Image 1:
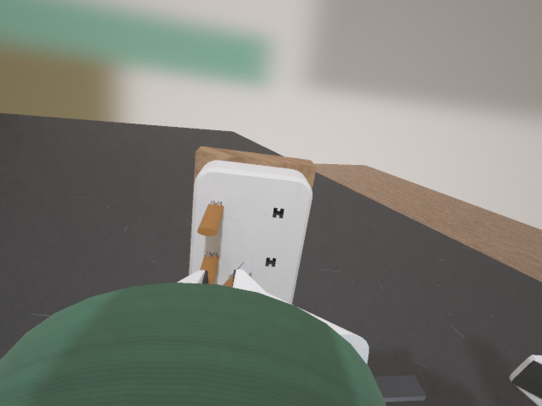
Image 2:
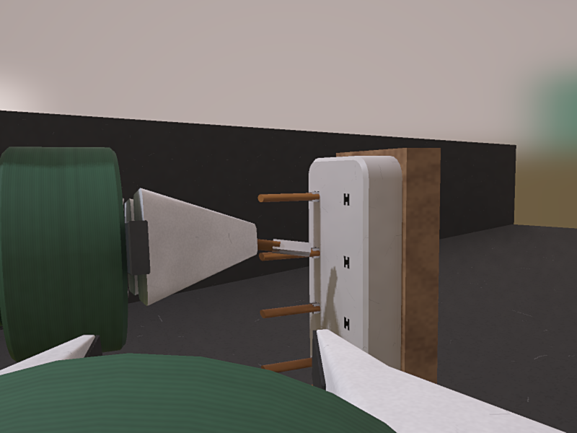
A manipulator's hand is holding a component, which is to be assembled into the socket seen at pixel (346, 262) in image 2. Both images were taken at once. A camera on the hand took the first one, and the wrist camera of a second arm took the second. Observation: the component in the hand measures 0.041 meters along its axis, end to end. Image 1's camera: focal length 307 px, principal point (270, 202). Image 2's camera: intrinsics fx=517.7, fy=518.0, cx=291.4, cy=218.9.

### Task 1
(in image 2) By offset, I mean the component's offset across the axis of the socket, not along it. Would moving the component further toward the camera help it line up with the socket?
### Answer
Yes
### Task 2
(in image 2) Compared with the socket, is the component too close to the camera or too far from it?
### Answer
Too far
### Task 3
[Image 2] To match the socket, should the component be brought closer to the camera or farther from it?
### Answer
Closer
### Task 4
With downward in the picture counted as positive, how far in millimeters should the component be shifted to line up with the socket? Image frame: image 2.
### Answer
+6 mm
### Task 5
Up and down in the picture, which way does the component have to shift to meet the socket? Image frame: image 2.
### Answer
Down
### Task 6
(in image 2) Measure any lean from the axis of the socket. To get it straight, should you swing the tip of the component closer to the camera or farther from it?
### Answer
farther
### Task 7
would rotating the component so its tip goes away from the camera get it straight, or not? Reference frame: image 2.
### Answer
yes
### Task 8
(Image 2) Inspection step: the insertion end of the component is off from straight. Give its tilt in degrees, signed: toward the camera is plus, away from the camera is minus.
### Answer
17°
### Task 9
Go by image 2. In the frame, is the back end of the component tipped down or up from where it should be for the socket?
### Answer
up
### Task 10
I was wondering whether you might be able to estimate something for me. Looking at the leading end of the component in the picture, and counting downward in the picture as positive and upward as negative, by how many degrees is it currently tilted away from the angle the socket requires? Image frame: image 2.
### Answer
+10°
